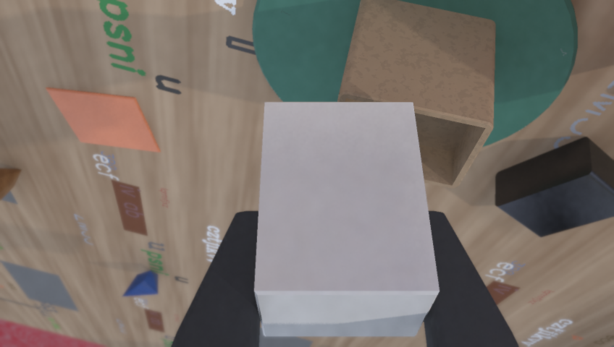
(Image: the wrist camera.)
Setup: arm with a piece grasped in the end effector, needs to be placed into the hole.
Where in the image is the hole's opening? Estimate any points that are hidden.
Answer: (402, 144)
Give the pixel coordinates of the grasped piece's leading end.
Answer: (336, 134)
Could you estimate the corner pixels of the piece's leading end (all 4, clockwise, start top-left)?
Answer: (267, 102), (410, 102), (395, 163), (272, 163)
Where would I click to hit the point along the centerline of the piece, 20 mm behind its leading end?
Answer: (339, 215)
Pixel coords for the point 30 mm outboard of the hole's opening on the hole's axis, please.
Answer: (387, 259)
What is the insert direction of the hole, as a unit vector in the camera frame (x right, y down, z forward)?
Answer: [0.20, -0.81, 0.55]
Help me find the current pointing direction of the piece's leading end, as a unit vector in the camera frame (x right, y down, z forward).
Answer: [0.00, -0.83, 0.56]
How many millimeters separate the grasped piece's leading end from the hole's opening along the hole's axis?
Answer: 7.3 mm
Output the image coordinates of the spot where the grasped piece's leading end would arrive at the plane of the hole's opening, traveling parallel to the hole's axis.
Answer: (341, 109)
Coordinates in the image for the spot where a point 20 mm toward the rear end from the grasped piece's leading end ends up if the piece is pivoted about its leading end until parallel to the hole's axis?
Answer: (318, 213)
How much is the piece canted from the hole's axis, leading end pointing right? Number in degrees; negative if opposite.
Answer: -11.6
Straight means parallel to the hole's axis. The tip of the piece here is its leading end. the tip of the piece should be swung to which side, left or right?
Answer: right
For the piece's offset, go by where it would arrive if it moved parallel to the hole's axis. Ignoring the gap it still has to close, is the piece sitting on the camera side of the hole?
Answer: Yes
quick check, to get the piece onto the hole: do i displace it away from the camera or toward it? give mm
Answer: away from the camera, 8.9 mm
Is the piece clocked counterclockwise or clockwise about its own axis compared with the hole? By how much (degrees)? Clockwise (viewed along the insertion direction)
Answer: 5.1° counterclockwise
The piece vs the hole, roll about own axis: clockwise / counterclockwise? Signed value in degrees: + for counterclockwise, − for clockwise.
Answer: 5.1
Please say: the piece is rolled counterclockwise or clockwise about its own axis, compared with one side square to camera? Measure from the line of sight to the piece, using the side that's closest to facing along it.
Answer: Clockwise
